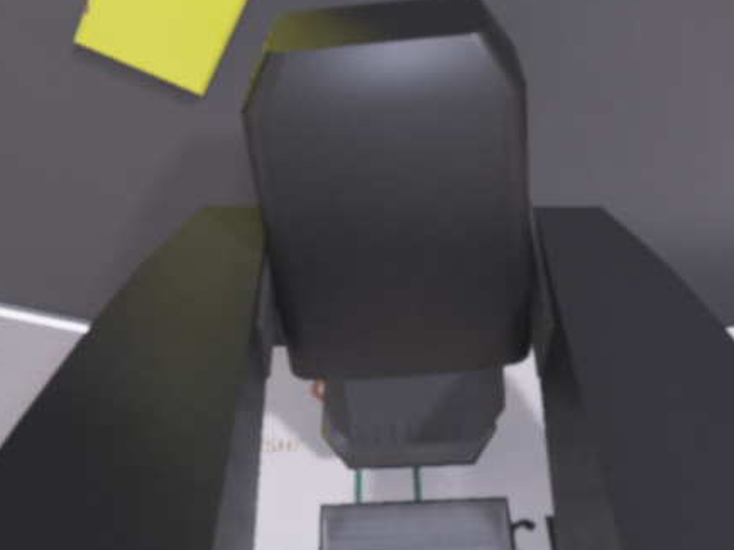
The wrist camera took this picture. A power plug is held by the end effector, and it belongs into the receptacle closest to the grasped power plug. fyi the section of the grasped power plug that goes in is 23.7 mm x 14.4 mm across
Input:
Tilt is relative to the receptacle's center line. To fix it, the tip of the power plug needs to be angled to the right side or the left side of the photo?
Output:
It needs to be angled to the left side.
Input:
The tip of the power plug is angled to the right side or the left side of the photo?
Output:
It is angled to the right side.
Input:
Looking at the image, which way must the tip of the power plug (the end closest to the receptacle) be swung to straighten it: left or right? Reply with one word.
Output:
left
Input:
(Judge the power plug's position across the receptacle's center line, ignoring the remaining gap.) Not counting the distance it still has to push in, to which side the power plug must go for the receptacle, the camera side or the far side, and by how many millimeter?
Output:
To the far side, 4.2 mm.
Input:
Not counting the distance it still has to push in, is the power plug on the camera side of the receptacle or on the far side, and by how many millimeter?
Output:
On the camera side, 4.2 mm.
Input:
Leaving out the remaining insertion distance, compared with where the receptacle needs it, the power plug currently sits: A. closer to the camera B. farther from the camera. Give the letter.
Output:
A
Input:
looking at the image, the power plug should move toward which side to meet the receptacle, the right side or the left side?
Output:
the left side
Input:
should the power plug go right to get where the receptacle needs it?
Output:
no
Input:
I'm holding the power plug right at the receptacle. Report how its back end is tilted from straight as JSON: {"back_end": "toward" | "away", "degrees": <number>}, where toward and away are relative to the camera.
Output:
{"back_end": "away", "degrees": 8.2}
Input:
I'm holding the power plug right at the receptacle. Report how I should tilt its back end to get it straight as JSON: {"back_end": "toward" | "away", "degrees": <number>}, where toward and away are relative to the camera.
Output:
{"back_end": "toward", "degrees": 8.2}
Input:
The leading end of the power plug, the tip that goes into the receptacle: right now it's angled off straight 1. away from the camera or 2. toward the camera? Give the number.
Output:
2
